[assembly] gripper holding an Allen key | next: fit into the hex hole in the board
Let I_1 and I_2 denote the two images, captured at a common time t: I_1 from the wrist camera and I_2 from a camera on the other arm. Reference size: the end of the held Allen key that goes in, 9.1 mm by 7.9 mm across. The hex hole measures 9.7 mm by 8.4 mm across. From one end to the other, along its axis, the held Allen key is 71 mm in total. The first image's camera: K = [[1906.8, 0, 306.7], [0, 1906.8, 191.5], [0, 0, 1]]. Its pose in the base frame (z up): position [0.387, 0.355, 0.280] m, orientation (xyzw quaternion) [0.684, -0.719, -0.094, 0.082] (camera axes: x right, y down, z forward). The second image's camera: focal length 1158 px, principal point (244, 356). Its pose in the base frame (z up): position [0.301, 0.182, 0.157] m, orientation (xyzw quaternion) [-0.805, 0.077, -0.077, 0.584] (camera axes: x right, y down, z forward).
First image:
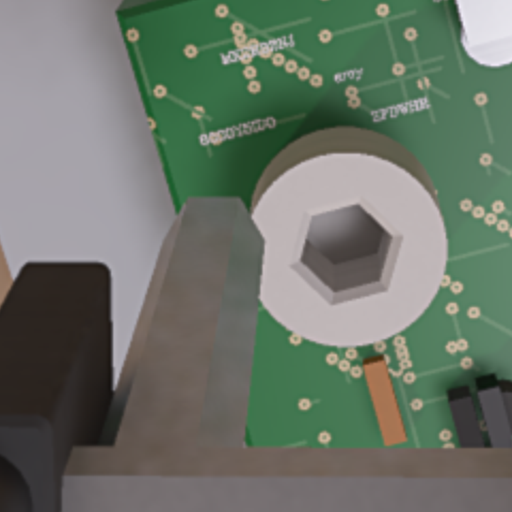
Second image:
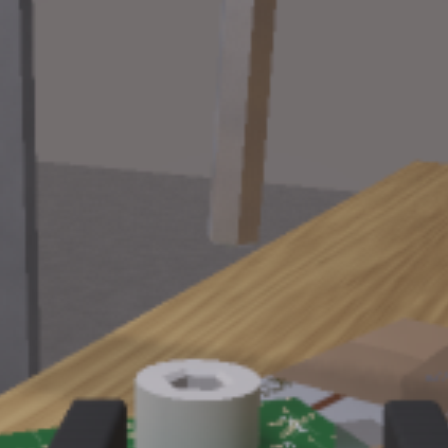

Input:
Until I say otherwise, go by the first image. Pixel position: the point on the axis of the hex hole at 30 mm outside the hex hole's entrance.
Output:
(349, 348)
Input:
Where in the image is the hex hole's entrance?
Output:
(346, 251)
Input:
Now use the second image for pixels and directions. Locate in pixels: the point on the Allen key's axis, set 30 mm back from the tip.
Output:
(245, 57)
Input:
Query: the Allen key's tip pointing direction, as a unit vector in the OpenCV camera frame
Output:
[-0.07, 0.95, 0.31]
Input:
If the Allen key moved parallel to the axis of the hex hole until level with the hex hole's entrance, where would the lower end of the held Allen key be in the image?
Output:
(229, 355)
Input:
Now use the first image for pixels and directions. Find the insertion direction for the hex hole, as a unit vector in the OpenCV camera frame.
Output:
[0.01, -0.25, 0.97]
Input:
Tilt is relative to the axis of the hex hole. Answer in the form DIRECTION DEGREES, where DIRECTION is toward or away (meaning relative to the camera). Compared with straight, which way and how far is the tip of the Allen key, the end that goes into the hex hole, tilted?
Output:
away 2
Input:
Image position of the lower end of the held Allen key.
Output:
(214, 238)
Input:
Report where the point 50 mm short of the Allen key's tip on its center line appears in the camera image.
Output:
(174, 426)
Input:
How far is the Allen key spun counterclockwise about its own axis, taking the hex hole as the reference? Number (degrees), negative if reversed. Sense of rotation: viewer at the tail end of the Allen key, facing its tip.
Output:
-16
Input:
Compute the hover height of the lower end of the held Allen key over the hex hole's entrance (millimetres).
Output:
20.0 mm
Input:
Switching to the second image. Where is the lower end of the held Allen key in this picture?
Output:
(232, 241)
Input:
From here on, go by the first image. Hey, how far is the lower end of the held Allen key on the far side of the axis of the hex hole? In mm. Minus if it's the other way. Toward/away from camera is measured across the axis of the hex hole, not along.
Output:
-5.9
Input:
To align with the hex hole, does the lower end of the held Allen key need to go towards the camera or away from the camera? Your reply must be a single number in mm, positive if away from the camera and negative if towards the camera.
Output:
5.9
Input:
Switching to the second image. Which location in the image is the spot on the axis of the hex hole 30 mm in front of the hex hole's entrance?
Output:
(202, 194)
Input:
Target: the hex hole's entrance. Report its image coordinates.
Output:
(198, 379)
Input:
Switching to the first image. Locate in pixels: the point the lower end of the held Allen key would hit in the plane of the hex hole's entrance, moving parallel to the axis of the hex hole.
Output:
(226, 184)
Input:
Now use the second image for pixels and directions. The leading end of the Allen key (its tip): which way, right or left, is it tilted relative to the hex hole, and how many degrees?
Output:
Left, 2°
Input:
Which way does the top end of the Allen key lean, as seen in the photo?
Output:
Right
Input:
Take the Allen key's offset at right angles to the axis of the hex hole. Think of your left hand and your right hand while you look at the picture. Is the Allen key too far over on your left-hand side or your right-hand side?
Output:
It's too far over on the right-hand side.
